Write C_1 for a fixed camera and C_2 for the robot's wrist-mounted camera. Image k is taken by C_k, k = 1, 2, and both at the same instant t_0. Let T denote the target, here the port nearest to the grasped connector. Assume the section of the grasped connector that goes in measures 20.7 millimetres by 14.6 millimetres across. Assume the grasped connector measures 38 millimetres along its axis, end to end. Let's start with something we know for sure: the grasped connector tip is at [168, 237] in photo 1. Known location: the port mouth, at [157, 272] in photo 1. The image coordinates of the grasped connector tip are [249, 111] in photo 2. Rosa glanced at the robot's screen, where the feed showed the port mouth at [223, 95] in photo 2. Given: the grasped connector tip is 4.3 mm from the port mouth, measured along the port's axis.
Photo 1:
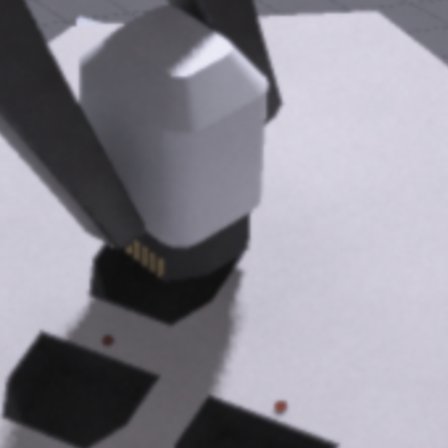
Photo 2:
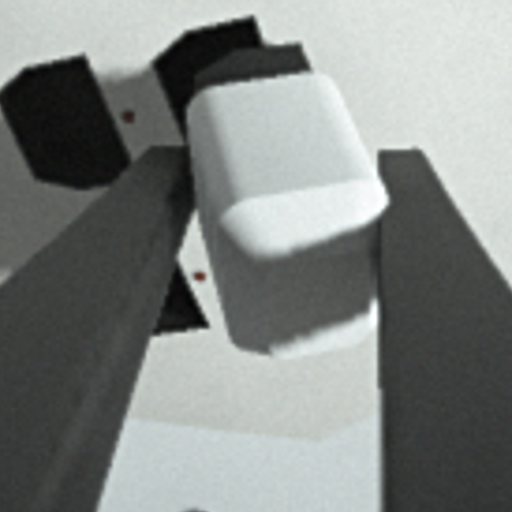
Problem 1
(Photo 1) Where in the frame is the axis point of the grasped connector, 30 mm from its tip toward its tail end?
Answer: [171, 85]
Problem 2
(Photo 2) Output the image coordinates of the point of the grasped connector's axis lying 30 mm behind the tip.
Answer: [301, 258]
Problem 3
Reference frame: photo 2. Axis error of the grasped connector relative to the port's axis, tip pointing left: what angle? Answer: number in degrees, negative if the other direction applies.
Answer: 16.8
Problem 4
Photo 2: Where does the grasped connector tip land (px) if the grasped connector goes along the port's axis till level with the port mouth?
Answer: [252, 94]
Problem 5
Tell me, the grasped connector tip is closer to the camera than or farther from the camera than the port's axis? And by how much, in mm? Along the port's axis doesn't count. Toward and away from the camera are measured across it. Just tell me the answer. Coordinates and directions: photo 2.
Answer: closer, 1 mm
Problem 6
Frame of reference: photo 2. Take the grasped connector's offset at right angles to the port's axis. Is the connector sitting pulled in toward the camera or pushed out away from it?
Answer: Pulled in toward the camera, 1 mm.
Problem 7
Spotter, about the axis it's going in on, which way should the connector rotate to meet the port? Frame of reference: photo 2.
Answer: Counterclockwise
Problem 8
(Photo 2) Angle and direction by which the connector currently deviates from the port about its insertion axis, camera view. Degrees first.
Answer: 14.9° clockwise
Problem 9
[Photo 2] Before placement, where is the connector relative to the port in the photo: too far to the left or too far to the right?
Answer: It's too far to the right.
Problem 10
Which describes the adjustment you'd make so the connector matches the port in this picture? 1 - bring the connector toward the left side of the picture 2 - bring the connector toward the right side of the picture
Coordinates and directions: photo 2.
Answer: 1
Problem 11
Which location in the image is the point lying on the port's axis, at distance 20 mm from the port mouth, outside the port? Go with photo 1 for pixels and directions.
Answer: [125, 190]
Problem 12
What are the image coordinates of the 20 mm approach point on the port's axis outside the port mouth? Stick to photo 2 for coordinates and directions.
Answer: [205, 180]
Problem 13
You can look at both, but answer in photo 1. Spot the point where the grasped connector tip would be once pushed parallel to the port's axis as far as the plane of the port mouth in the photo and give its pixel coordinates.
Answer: [174, 254]
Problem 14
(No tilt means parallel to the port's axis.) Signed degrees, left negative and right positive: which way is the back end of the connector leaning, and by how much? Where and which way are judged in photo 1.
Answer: +16.1°
